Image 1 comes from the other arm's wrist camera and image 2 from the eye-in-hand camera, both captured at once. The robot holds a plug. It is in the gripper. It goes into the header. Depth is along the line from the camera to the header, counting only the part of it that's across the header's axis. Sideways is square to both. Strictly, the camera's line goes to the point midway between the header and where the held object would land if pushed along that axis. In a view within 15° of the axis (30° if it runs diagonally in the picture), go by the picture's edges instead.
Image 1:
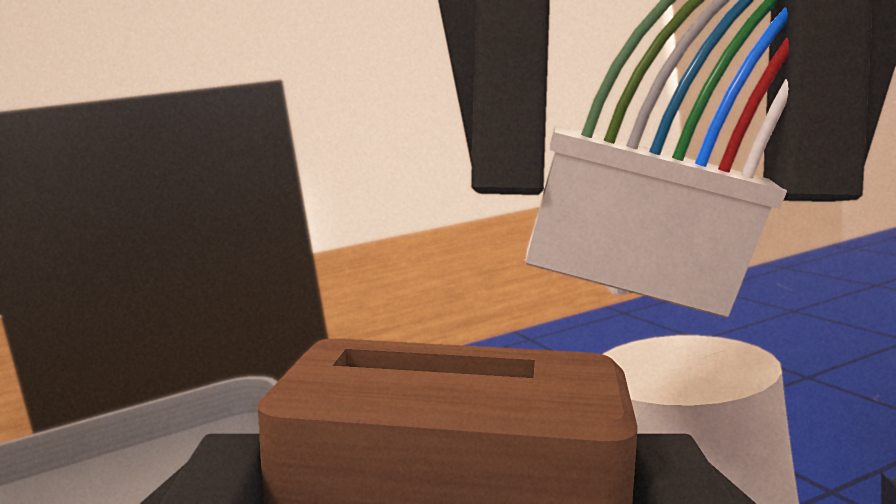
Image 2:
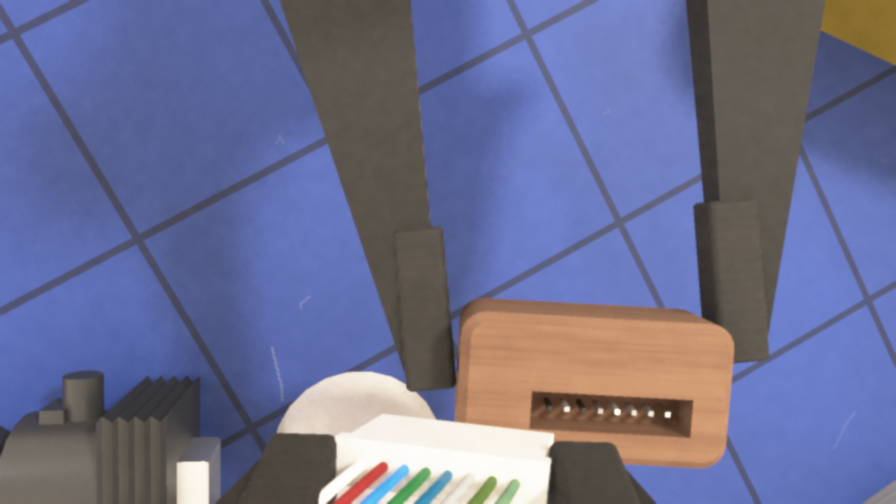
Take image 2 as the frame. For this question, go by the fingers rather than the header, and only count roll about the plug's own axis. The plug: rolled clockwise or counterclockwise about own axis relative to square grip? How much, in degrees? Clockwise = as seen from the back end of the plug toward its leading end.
2 degrees clockwise

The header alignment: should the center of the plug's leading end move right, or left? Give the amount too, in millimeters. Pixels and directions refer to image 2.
20.3 mm right

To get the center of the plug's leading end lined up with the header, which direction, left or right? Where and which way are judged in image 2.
Right

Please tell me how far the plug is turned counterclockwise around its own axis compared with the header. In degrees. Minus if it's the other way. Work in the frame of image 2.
0

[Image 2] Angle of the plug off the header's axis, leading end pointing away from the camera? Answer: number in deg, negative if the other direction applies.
10

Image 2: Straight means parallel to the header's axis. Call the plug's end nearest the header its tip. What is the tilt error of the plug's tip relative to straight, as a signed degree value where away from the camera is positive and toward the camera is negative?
+10°
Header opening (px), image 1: x=434, y=362
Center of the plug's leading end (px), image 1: x=623, y=283
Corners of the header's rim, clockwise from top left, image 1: x=345, y=348, x=534, y=359, x=533, y=378, x=332, y=365
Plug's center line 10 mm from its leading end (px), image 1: x=650, y=201
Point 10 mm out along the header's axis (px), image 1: x=434, y=282
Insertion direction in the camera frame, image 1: [-0.01, 0.97, 0.22]
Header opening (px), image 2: x=611, y=414
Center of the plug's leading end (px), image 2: x=465, y=441
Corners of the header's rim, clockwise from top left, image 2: x=531, y=391, x=693, y=400, x=690, y=437, x=529, y=428
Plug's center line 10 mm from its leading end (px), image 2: x=447, y=461
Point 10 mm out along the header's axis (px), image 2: x=628, y=437
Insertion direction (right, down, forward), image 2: [0.00, -0.08, 1.00]
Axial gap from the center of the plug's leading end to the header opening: 10.3 mm
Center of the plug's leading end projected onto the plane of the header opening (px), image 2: x=463, y=417
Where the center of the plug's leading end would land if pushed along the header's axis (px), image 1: x=617, y=368
